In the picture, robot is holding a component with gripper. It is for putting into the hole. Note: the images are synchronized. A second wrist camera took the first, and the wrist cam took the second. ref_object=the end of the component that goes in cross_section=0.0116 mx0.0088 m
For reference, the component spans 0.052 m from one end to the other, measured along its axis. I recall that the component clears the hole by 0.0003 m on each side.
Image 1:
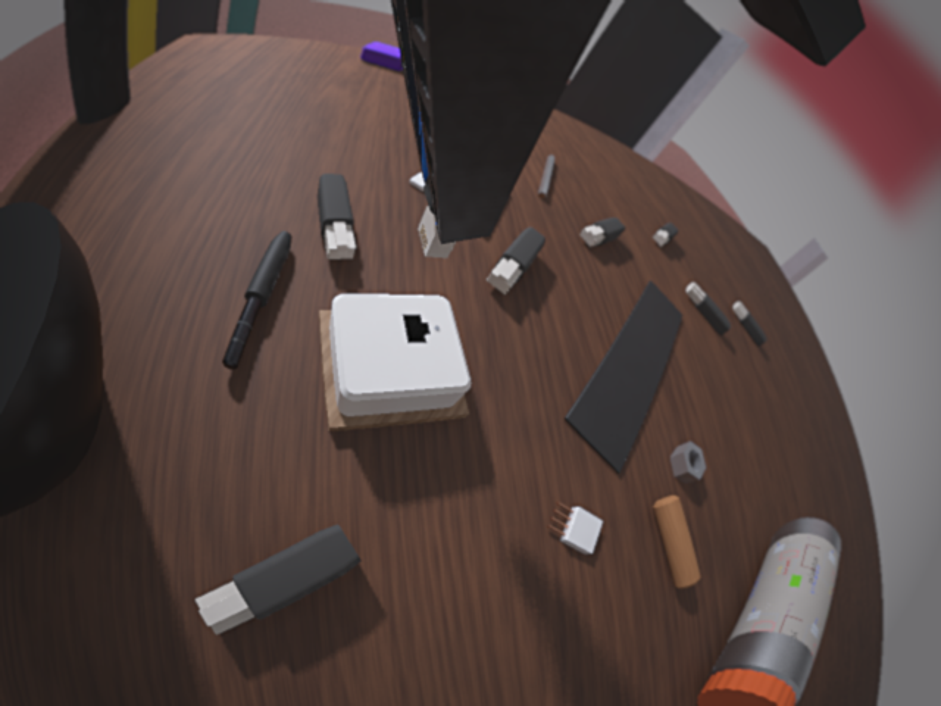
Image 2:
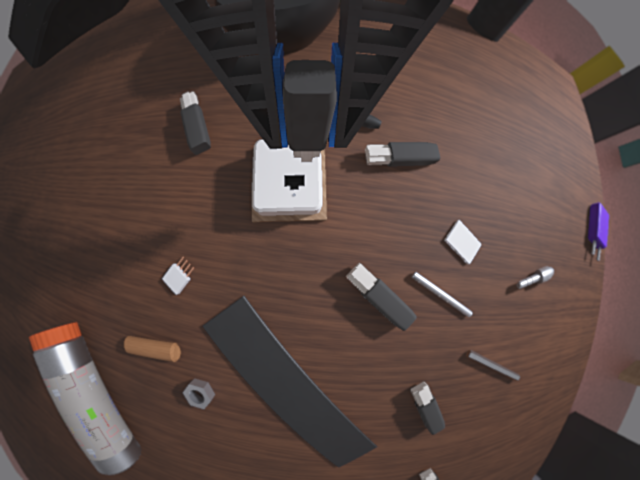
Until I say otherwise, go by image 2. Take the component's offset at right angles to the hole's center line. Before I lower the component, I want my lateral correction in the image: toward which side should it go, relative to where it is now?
The left.
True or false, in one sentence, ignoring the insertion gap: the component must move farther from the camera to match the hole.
False, it must not move farther from the camera.
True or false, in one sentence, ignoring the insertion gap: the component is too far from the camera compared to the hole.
True, it is too far from the camera.
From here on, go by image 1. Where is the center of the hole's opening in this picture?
x=414, y=328
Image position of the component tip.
x=432, y=243
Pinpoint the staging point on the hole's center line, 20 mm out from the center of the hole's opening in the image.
x=431, y=294
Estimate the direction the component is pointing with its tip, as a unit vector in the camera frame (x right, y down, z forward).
[-0.38, 0.50, 0.78]
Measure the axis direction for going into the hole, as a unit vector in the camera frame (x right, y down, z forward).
[-0.39, 0.48, 0.79]
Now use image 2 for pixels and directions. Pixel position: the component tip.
x=306, y=151
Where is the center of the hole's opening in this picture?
x=294, y=180
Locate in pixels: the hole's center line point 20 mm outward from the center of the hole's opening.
x=292, y=169
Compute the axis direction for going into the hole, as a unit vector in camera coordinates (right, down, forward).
[-0.05, 0.06, 1.00]
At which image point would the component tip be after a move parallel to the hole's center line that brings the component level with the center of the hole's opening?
x=306, y=174
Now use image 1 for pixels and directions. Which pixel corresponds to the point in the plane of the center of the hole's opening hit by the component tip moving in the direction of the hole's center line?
x=402, y=311
